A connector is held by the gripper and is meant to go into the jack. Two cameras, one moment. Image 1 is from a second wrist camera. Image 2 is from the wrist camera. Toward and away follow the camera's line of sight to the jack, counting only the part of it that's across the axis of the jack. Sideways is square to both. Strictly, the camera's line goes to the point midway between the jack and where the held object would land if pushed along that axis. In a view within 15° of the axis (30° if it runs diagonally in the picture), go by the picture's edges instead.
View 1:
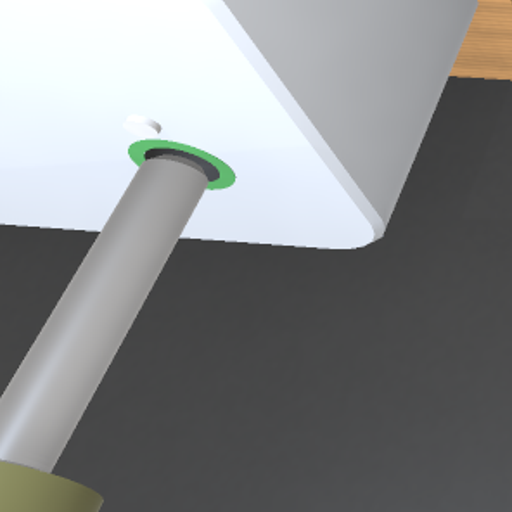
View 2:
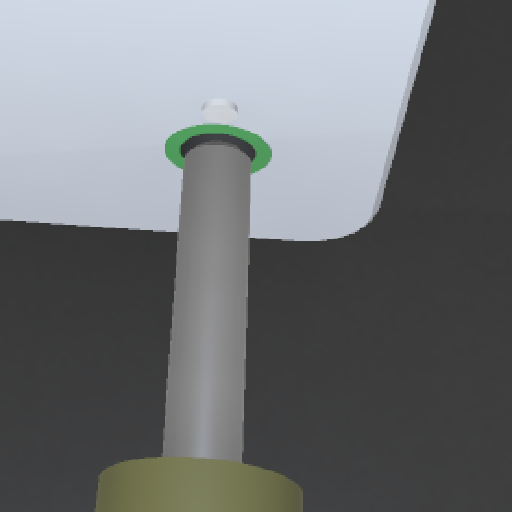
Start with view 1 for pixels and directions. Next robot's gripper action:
It's lined up and straight, so guide it straight in.
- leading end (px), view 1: [180, 165]
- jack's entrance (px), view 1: [182, 165]
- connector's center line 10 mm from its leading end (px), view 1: [88, 325]
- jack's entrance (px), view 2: [217, 151]
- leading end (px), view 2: [217, 152]
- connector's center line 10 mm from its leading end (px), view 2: [209, 322]
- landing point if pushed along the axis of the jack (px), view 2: [218, 150]
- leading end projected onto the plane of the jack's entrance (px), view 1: [181, 163]
